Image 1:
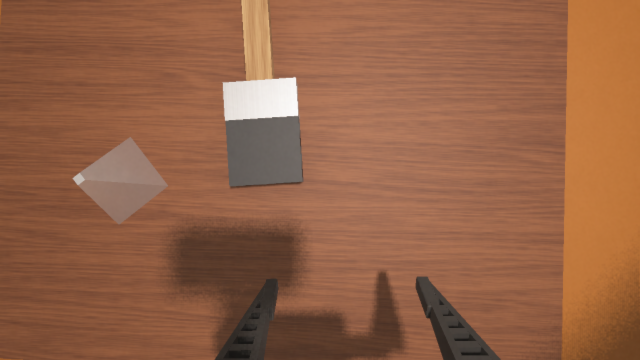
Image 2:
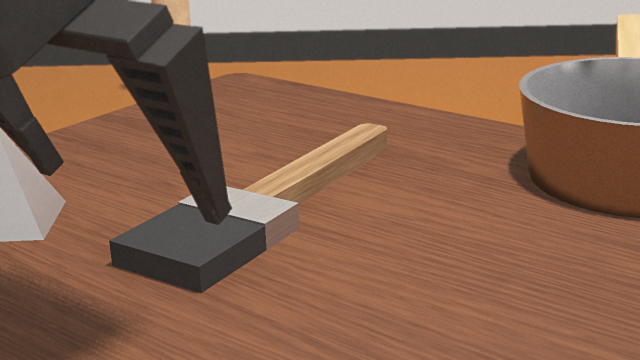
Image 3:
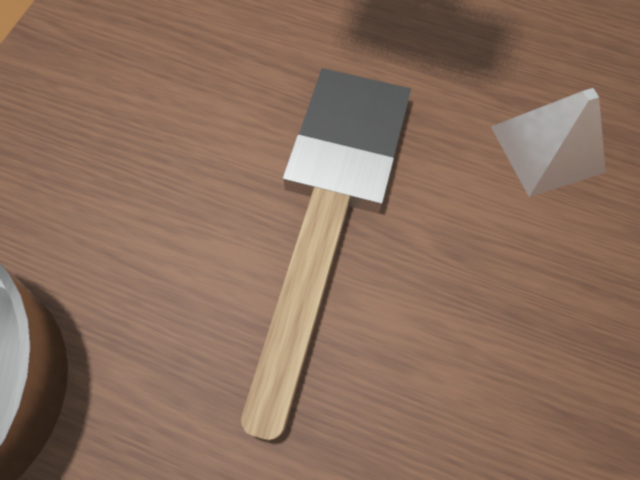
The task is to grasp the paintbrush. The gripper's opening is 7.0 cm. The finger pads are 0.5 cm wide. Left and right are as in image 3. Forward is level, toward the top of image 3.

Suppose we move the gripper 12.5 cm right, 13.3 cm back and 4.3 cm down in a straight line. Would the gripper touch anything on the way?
Yes.
